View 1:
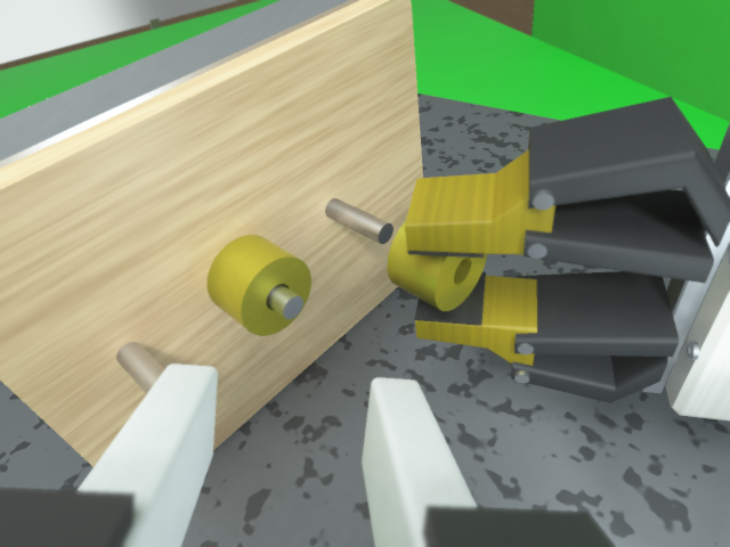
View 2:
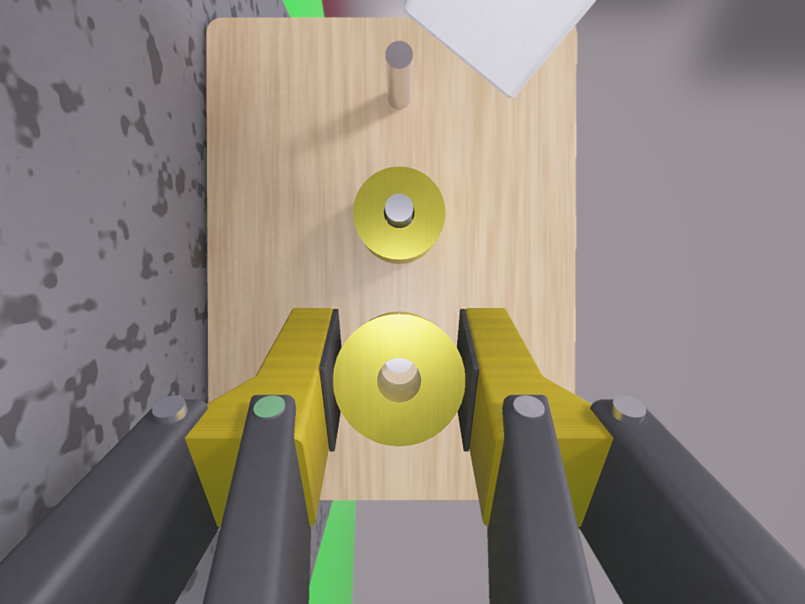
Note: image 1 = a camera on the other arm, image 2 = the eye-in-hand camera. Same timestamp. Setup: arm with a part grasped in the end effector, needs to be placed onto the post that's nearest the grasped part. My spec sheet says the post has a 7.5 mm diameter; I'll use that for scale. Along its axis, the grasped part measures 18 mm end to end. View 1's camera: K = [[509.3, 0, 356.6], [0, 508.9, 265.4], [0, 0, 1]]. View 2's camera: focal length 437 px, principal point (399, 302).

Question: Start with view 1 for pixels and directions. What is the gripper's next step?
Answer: It's lined up and straight, so slide it straight on.
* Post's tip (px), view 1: (385, 233)
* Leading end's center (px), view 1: (414, 247)
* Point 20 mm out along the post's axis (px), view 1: (434, 257)
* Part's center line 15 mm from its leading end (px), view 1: (453, 266)
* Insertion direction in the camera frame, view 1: [-0.71, -0.40, 0.58]
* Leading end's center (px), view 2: (399, 366)
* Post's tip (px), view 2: (399, 359)
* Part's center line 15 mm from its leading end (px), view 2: (399, 377)
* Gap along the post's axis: 12.3 mm
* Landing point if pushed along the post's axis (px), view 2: (399, 358)
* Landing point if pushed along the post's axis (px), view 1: (385, 233)
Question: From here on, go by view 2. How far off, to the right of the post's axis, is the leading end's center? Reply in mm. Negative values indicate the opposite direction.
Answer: 0.1
